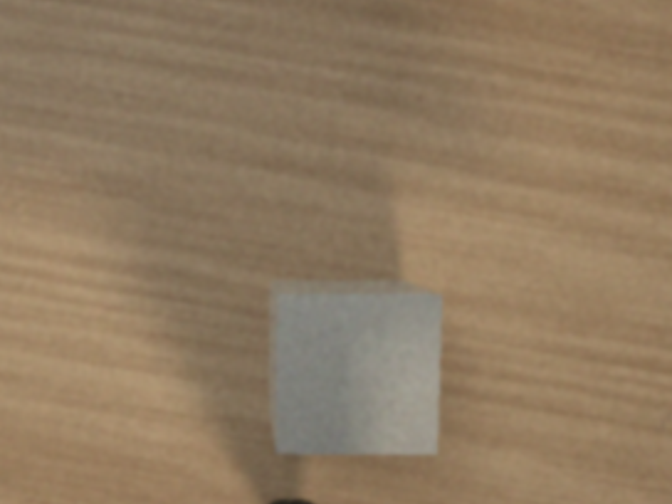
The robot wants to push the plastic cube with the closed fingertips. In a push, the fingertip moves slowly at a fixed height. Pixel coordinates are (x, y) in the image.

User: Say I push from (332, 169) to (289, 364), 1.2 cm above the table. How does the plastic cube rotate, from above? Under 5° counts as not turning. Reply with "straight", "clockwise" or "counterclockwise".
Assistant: counterclockwise

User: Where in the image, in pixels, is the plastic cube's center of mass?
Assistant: (346, 359)

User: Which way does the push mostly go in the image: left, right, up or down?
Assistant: down
